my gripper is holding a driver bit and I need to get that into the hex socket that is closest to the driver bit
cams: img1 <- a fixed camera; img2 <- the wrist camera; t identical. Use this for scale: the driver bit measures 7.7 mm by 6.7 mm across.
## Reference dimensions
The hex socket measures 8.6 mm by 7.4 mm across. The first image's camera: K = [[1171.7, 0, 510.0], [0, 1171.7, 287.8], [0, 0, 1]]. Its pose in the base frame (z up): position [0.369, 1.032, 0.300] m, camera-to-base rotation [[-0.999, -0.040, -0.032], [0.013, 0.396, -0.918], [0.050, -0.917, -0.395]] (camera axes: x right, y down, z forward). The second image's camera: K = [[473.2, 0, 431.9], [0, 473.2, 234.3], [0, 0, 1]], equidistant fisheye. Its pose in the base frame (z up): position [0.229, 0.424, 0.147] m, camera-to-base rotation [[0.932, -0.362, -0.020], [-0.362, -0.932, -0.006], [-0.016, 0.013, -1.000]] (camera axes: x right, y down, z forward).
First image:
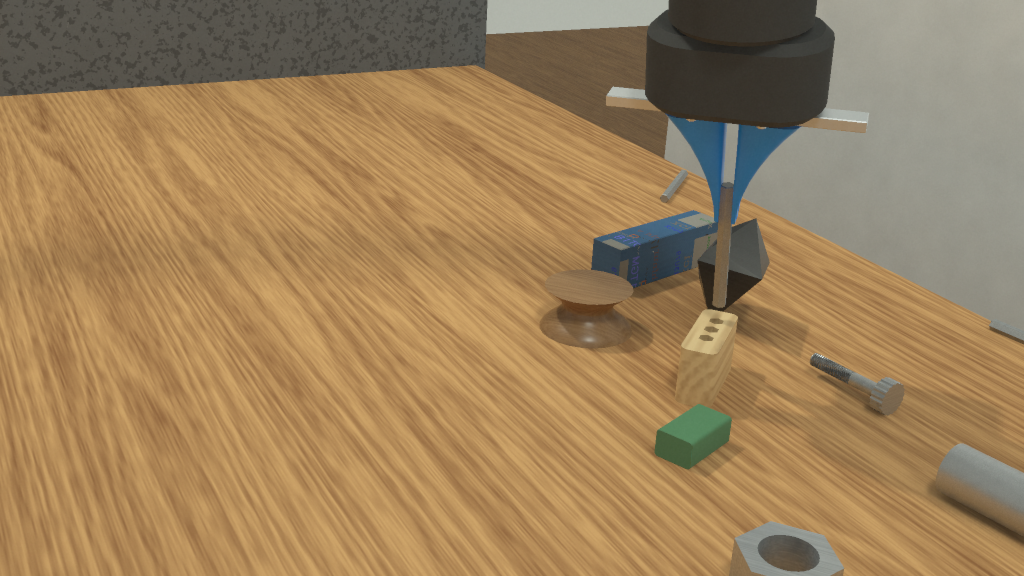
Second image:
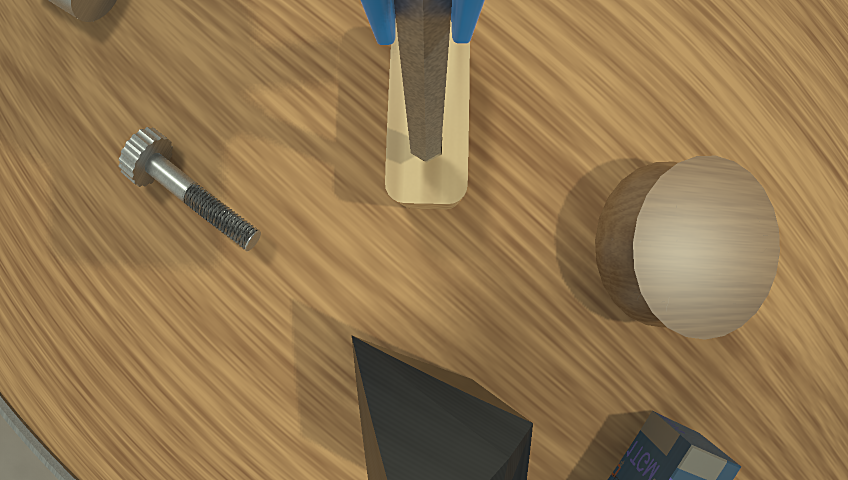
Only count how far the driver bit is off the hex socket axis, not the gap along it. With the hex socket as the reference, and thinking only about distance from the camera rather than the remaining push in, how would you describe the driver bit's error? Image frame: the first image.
Further from the camera than the target

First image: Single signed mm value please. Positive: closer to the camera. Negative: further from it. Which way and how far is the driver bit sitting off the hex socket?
-1.7

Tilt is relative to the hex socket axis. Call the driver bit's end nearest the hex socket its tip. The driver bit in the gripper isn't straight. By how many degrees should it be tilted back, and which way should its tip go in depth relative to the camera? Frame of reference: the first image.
9°, tip toward the camera

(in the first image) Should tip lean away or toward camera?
toward

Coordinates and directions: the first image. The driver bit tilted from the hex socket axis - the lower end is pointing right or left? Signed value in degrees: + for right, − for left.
3
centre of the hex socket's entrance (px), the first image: (716, 321)
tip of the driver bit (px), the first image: (719, 304)
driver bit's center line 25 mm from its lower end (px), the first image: (721, 266)
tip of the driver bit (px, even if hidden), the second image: (425, 145)
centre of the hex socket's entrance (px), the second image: (426, 145)
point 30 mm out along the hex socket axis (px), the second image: (422, 116)
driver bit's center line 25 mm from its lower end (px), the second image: (424, 98)
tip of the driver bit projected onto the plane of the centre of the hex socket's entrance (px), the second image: (426, 152)
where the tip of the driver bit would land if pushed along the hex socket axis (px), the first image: (717, 319)
